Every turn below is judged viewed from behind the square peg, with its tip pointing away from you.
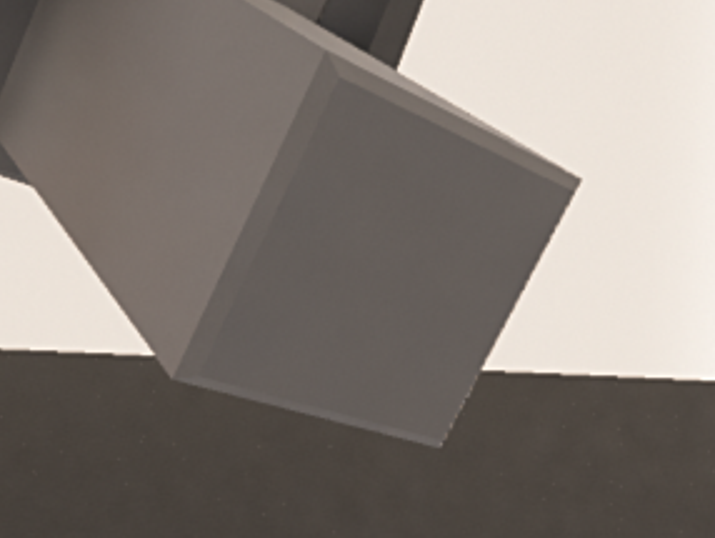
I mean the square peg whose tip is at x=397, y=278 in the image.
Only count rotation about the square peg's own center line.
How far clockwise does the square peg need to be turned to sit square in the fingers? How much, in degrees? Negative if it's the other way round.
-20

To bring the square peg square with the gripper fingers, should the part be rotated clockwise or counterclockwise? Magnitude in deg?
20° counterclockwise
